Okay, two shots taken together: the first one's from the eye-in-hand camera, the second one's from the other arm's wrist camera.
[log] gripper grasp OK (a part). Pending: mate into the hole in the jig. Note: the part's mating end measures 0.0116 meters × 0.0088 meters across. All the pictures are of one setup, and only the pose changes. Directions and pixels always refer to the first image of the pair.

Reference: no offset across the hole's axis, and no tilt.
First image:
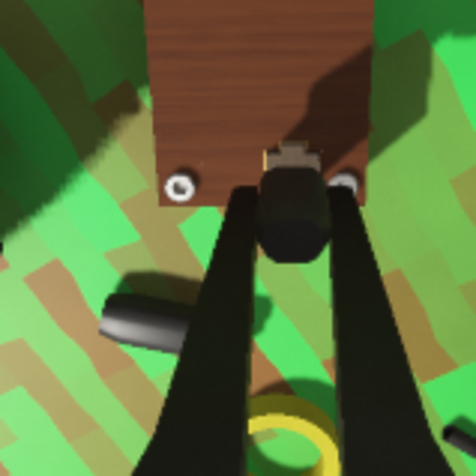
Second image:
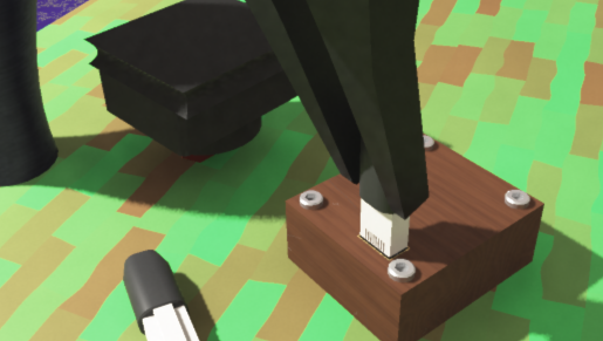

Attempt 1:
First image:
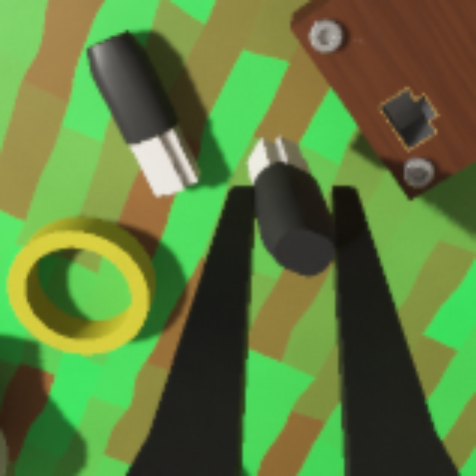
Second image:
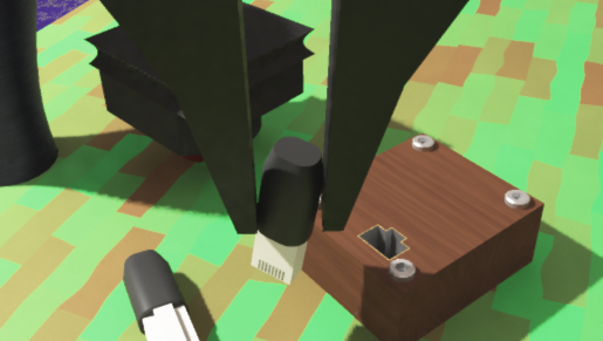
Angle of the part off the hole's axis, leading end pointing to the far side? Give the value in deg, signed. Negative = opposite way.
-7

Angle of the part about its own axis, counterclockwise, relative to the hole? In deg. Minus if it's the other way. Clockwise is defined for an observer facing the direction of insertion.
25

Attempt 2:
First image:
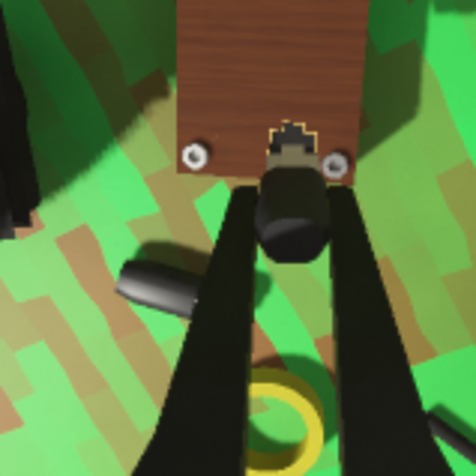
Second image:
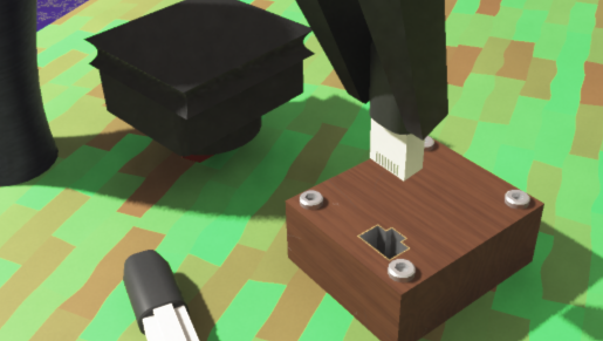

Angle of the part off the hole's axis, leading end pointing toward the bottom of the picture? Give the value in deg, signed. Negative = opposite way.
-5

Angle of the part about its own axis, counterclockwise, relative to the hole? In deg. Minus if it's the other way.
3

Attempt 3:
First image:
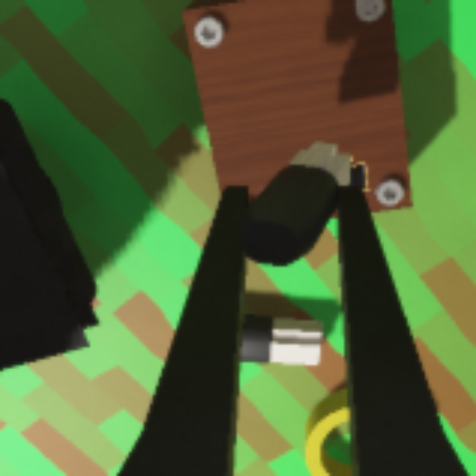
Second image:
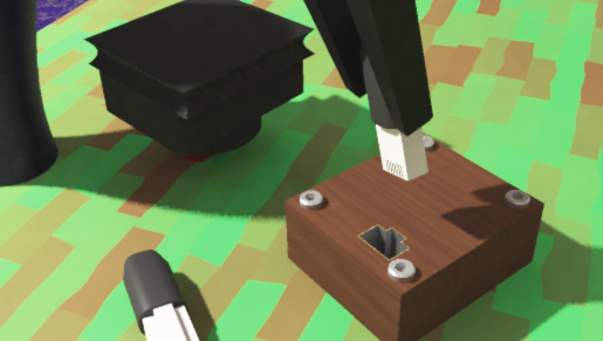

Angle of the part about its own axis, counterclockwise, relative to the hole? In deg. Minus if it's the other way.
-9

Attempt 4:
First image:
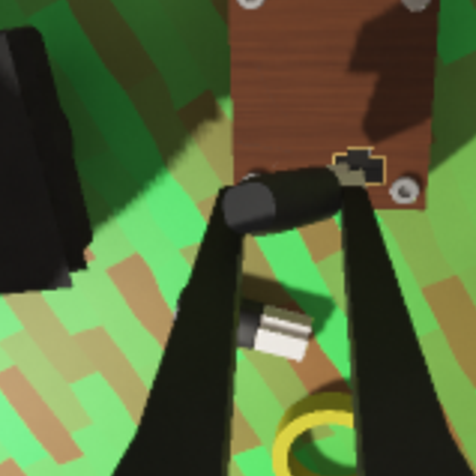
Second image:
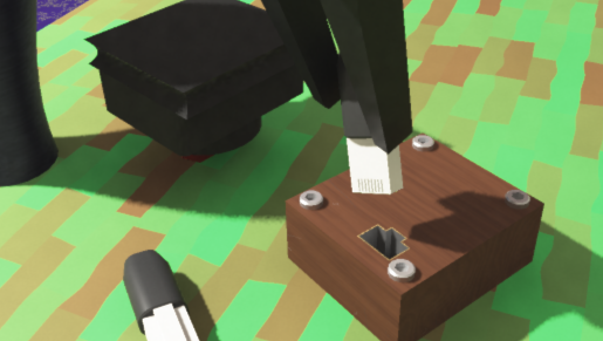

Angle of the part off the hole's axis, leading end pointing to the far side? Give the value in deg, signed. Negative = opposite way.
12

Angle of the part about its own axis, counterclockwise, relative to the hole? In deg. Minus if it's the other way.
17

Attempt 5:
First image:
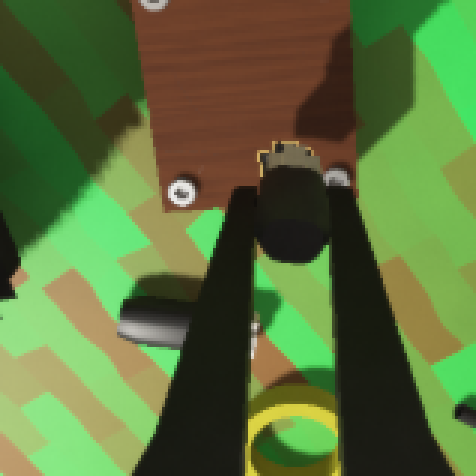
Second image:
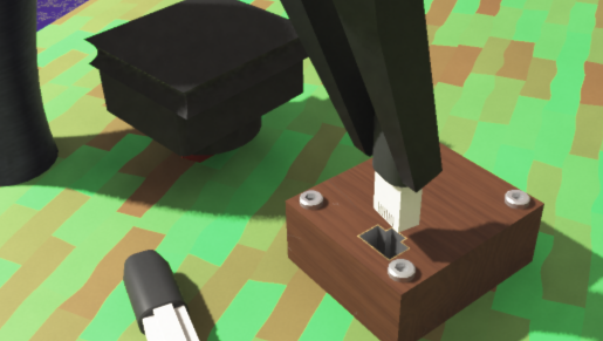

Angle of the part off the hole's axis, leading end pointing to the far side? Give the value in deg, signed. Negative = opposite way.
0

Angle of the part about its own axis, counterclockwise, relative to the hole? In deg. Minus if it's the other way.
-10
